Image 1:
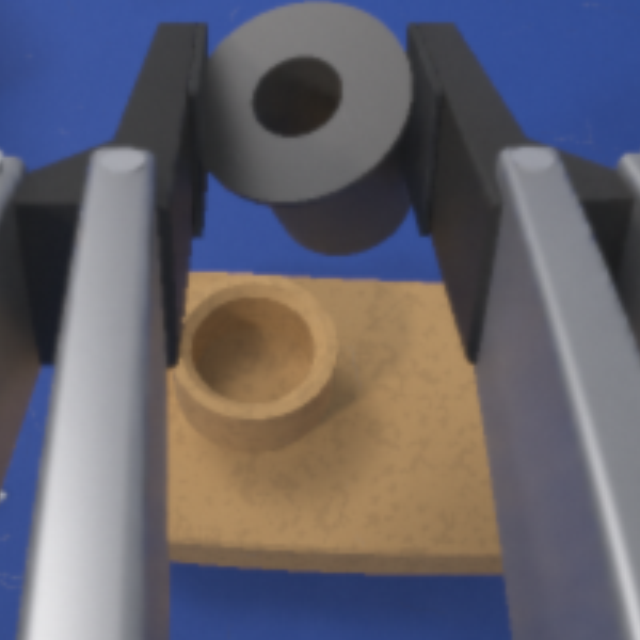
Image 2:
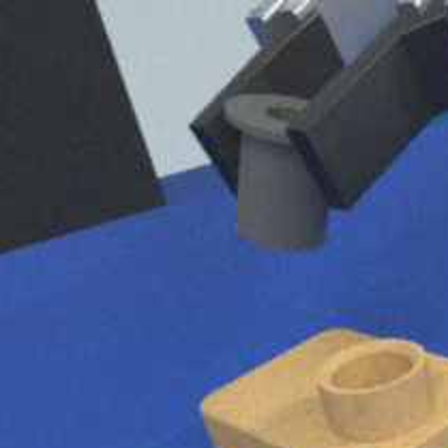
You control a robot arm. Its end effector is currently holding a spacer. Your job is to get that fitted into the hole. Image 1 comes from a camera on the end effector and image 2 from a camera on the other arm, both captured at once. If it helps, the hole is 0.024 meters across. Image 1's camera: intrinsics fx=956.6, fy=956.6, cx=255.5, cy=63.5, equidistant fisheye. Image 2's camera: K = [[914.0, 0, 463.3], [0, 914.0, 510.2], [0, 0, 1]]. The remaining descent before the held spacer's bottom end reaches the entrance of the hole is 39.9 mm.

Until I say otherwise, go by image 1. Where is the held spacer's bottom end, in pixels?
x=344, y=189

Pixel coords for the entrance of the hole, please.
x=253, y=343

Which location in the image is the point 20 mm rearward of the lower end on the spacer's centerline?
x=314, y=130

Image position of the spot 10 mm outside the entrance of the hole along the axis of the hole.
x=252, y=317

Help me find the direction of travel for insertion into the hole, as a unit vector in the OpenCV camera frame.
[0.00, 0.72, 0.69]

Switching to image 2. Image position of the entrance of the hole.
x=370, y=365

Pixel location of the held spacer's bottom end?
x=281, y=232

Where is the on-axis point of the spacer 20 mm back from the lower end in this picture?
x=288, y=156

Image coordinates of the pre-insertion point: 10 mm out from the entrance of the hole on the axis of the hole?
x=362, y=333

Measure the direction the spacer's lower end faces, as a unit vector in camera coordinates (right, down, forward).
[-0.20, 0.77, 0.60]

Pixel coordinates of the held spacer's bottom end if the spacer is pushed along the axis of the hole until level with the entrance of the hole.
x=319, y=365

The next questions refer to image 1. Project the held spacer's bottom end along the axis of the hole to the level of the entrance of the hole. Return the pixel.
x=329, y=315

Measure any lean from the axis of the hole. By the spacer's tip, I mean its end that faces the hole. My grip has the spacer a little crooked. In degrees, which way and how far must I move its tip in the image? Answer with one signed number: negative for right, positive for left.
16°

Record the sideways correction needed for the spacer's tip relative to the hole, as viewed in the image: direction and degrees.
Left, 16°

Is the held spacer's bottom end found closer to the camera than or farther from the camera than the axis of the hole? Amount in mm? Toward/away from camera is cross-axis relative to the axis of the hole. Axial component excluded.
7.3 mm farther

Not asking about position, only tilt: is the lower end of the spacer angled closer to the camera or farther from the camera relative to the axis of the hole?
farther

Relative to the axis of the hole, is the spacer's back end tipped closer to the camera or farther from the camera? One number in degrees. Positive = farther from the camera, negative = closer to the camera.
-13
